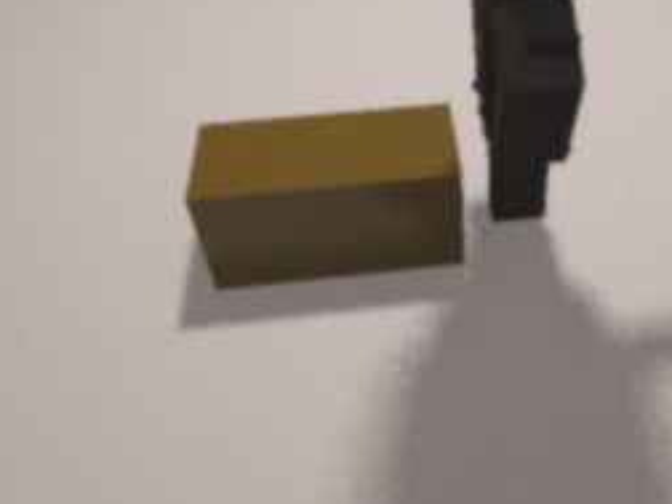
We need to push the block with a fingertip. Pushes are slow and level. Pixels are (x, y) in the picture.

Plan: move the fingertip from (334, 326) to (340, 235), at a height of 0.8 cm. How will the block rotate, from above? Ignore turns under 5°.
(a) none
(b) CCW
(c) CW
a
